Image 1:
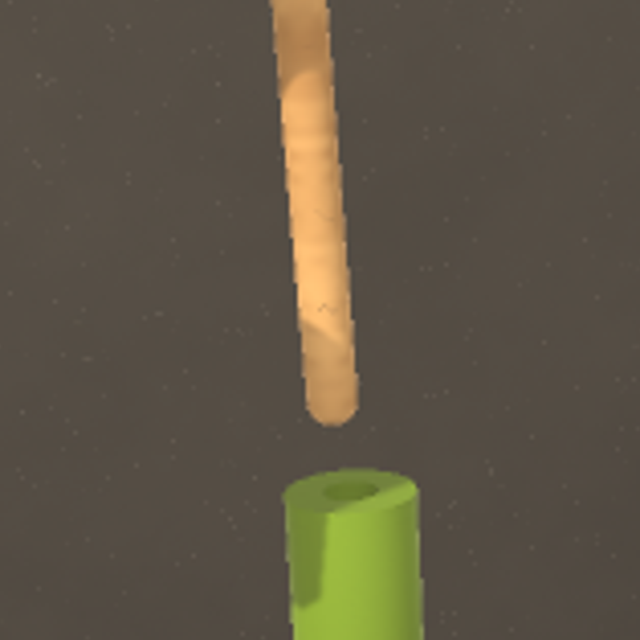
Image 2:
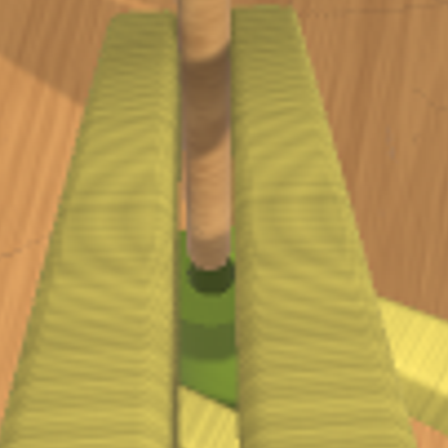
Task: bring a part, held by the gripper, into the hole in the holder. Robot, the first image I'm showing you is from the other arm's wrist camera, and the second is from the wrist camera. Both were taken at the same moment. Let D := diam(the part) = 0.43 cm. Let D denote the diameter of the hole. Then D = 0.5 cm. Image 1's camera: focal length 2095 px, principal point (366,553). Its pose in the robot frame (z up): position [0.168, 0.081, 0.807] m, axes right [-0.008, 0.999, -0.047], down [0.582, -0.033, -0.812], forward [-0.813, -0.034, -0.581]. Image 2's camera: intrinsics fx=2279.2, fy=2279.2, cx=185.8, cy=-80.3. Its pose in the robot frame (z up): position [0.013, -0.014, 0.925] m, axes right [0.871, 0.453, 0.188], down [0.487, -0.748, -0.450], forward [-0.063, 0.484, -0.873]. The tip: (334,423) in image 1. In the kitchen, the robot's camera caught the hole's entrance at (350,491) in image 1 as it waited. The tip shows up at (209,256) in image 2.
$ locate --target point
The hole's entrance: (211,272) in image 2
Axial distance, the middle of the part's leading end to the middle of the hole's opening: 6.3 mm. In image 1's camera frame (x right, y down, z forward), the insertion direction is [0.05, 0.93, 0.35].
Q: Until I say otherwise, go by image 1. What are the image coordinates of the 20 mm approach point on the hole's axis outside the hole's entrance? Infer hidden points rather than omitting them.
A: (337,262)
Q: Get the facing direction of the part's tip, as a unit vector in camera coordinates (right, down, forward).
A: [0.07, 0.92, 0.39]
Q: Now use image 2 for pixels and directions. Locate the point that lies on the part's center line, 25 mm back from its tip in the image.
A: (206,146)
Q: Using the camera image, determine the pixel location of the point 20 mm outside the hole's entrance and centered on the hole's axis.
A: (204,182)
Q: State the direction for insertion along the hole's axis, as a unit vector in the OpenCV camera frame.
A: [0.04, 0.56, 0.83]
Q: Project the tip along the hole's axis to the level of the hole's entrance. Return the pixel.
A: (211,283)
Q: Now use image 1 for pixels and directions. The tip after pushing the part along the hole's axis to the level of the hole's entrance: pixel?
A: (338,493)
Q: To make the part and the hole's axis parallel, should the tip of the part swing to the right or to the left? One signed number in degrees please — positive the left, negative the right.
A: 1
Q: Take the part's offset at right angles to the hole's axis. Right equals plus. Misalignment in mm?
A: -1.1 mm
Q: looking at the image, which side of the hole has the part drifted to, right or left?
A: left
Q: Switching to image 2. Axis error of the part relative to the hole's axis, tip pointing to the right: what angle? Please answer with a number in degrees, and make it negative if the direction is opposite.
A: -1
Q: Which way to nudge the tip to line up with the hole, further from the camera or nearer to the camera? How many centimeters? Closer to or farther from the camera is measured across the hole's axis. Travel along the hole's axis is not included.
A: further, 0.11 cm
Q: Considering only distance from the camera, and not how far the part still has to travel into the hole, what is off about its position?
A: It is too close to the camera
